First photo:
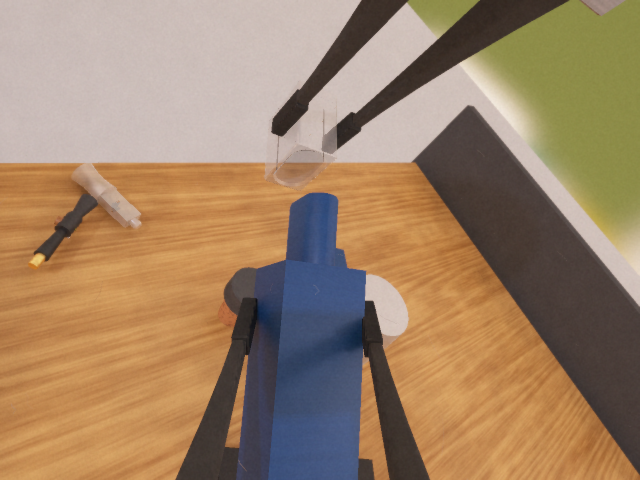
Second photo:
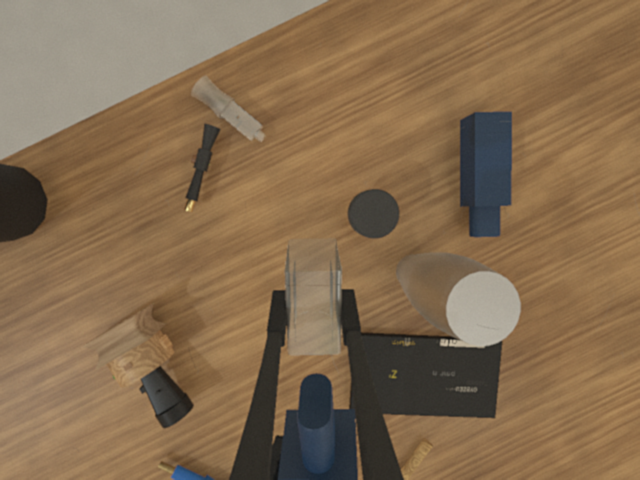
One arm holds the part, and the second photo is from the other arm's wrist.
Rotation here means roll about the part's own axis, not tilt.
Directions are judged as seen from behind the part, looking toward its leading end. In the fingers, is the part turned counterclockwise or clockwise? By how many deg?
Clockwise, 25 degrees

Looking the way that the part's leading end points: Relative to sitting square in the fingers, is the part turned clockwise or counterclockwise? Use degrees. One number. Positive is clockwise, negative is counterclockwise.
25
